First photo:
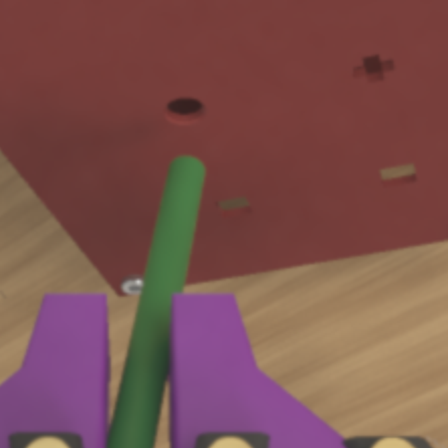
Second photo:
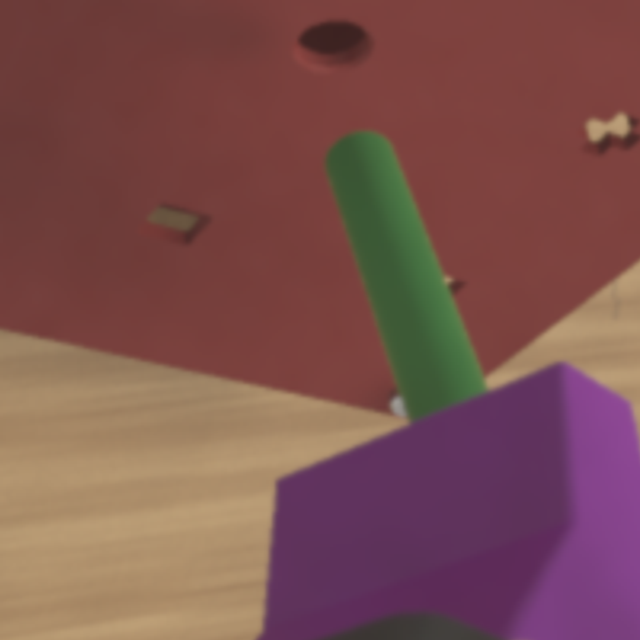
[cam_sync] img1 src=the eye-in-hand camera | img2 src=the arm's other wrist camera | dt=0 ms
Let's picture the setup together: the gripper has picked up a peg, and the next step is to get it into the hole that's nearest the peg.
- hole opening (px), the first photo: (185, 111)
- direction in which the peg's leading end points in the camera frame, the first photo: [0.16, -0.67, 0.72]
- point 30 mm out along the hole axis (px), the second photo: (375, 401)

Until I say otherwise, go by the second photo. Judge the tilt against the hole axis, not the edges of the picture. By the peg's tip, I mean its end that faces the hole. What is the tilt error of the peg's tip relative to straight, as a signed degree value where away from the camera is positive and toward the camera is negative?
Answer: +17°

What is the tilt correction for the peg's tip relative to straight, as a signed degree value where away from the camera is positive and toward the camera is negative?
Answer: -17°
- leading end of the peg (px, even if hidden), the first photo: (187, 168)
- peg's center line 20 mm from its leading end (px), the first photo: (167, 266)
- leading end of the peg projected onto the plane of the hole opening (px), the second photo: (343, 41)
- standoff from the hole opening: 10.8 mm
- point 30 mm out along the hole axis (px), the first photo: (190, 292)

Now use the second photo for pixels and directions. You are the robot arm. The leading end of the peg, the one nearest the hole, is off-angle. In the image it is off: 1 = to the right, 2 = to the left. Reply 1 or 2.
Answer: 2

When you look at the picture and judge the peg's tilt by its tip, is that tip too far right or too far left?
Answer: The tip is too far left.
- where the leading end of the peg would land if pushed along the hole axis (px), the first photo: (185, 107)
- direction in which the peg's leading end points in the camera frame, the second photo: [-0.13, -0.51, 0.85]
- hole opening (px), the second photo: (333, 47)
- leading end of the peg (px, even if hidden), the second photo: (357, 155)

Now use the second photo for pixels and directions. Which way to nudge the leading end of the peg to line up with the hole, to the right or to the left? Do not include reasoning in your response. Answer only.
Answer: left

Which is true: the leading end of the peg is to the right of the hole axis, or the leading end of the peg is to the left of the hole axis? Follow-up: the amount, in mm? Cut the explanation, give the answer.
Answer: 0.8 mm right
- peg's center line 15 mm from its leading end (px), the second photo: (407, 291)
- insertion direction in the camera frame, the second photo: [-0.03, -0.75, 0.66]

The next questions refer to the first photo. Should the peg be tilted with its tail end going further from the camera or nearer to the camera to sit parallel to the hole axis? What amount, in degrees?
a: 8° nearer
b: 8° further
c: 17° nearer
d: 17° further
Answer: d

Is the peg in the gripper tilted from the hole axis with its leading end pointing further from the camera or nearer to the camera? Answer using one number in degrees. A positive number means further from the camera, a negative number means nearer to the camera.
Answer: 17

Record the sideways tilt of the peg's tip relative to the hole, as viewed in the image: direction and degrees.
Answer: Right, 8°

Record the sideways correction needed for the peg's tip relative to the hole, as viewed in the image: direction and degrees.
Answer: Left, 8°
